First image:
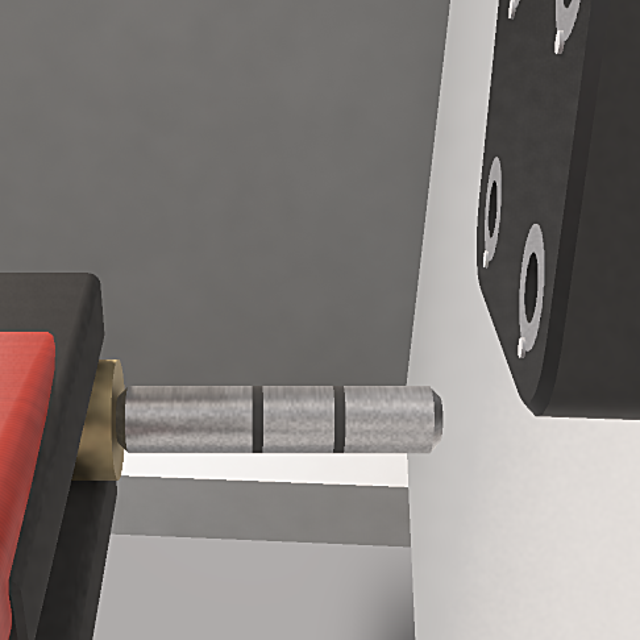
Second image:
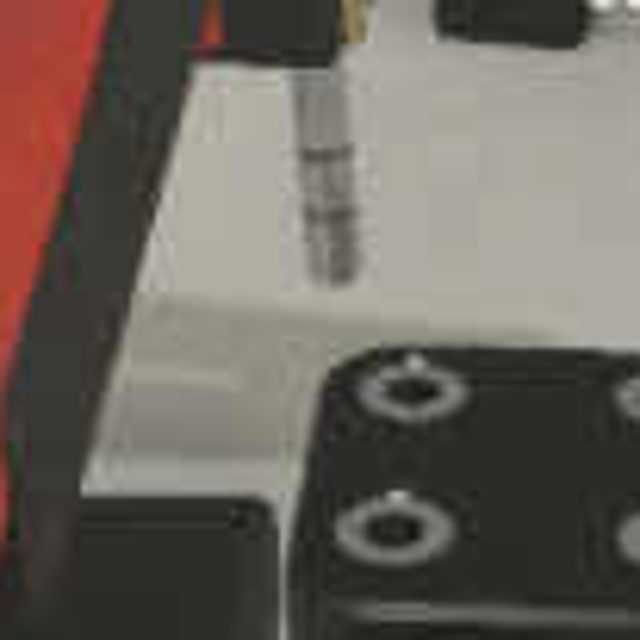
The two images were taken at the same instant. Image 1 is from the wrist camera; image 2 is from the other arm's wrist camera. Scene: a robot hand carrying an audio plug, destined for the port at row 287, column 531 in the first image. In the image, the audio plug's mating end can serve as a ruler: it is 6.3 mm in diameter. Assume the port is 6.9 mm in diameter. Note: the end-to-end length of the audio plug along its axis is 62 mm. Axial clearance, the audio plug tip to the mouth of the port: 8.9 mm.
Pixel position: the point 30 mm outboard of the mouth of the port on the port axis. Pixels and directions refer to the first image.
[222, 278]
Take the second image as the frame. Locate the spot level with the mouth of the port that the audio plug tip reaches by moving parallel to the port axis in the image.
[337, 346]
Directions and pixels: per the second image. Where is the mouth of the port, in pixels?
[412, 391]
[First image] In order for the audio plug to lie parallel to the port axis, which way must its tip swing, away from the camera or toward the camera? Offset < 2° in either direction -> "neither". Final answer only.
toward
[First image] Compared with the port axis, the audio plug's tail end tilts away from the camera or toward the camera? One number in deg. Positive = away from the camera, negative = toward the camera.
-3
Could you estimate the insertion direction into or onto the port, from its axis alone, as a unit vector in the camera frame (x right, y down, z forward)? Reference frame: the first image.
[1.00, 0.04, -0.05]
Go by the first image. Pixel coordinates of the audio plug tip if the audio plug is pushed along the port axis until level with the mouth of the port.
[534, 423]
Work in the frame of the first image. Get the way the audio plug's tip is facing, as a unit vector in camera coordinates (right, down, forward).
[1.00, 0.00, 0.00]
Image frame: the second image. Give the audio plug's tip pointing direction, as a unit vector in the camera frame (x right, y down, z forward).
[0.04, 0.88, 0.47]
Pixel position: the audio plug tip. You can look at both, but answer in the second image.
[336, 279]
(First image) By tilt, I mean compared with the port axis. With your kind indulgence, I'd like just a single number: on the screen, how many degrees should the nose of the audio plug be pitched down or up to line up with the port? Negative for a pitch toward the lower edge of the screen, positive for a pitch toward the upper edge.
-2°
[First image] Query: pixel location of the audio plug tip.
[439, 419]
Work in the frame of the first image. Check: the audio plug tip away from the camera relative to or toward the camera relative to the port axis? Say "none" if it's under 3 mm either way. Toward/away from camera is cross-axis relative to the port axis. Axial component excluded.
toward
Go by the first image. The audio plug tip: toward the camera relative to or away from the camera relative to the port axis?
toward
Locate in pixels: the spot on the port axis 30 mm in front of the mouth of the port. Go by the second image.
[412, 152]
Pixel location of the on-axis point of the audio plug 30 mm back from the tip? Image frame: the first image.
[118, 419]
